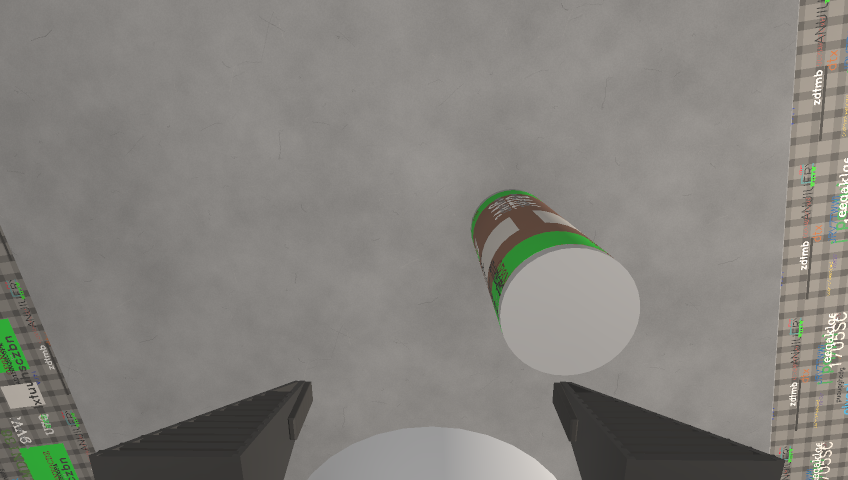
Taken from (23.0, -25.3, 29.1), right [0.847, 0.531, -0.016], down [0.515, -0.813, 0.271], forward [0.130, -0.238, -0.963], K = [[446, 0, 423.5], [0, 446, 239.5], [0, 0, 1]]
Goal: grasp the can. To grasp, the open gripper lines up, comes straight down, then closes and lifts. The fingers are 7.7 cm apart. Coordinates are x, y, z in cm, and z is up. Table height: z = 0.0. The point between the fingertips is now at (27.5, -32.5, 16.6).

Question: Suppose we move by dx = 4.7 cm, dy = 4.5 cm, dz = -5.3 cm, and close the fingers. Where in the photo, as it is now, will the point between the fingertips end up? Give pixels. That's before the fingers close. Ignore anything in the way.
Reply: (581, 291)

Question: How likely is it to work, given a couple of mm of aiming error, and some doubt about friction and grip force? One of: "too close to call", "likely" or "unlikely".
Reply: too close to call
